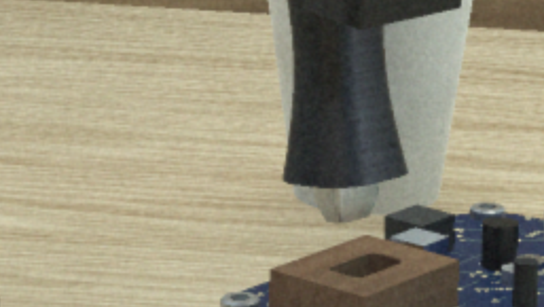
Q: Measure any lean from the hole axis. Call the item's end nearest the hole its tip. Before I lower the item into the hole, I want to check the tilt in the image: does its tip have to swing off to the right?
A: No
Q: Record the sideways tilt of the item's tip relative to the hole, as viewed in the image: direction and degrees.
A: Right, 4°
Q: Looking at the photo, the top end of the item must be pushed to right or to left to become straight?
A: right
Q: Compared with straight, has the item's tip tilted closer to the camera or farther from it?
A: Closer to the camera.
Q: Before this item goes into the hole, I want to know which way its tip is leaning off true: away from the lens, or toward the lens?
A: Toward the lens
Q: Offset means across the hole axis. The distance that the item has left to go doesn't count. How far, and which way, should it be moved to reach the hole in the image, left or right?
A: 2.9 mm right
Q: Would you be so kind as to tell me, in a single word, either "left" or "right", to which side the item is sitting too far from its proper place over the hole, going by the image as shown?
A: left
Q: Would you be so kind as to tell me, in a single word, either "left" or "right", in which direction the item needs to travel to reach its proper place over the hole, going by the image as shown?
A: right
